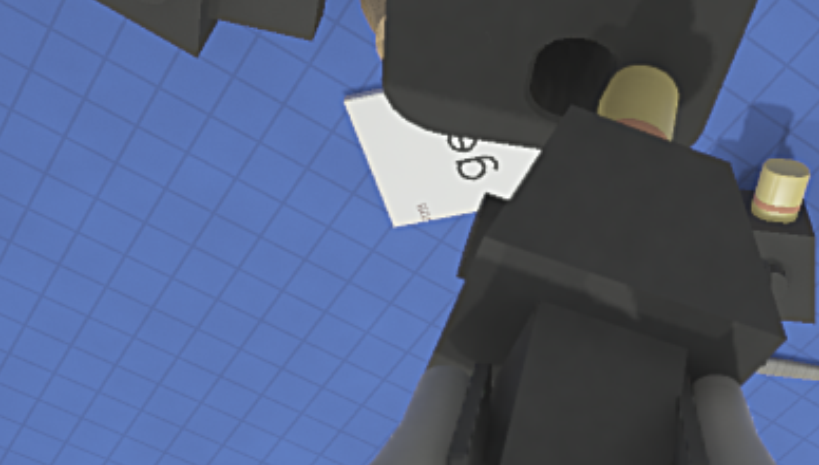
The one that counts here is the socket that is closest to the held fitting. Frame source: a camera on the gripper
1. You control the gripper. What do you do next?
Tilt the held fitting's rear end 7.6 degrees right, pivoting on its tip. Twist it 7.5 degrees counterclockwise, as seen from its rear end. Shift the held fitting 11 mm left. Then guide it straight in.
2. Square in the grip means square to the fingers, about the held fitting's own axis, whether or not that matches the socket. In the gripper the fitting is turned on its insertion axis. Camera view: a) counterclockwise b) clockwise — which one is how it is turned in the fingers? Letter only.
b
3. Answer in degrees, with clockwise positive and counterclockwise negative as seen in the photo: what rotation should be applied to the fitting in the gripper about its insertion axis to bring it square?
-17.3°
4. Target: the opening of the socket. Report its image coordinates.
(573, 83)
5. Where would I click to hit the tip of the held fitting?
(638, 99)
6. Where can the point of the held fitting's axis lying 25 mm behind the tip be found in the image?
(616, 211)
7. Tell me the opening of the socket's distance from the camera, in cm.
19.1 cm
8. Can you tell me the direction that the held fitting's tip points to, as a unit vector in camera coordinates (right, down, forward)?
[0.17, -0.78, 0.60]
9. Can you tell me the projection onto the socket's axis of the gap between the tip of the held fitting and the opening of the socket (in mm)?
3
